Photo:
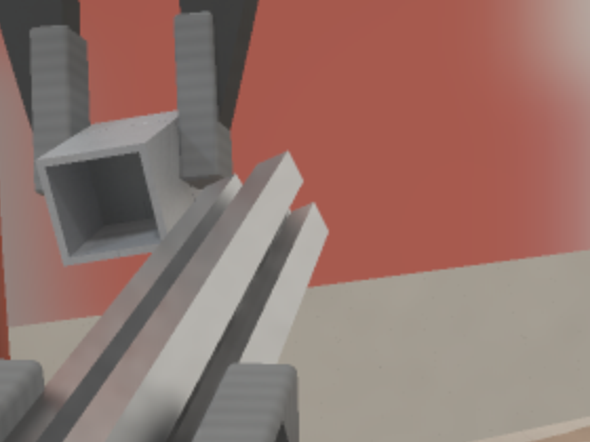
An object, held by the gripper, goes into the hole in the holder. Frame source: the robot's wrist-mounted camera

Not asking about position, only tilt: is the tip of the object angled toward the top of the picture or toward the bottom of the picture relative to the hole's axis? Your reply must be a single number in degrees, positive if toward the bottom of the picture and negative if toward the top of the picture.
-2

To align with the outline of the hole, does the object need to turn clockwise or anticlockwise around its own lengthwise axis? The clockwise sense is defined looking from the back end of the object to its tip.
clockwise

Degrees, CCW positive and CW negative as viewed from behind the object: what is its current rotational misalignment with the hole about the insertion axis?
15°

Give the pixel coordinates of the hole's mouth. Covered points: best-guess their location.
[103, 205]

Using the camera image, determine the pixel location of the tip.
[267, 209]

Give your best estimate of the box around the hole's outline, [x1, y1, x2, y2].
[44, 151, 161, 257]

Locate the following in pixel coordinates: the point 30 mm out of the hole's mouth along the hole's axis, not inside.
[42, 258]

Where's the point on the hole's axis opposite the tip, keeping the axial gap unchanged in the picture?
[97, 211]

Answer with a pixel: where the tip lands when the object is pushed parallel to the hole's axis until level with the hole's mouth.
[271, 203]

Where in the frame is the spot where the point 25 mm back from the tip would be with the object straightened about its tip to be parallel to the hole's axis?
[239, 253]
